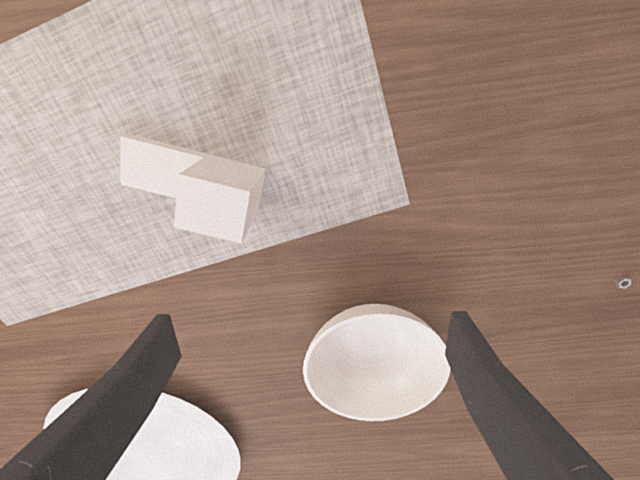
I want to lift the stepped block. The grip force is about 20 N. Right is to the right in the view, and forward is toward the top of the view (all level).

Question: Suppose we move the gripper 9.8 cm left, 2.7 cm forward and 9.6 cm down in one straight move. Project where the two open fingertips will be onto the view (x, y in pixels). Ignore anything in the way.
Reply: [76, 194] and [245, 190]

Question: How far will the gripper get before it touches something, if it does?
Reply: All the way
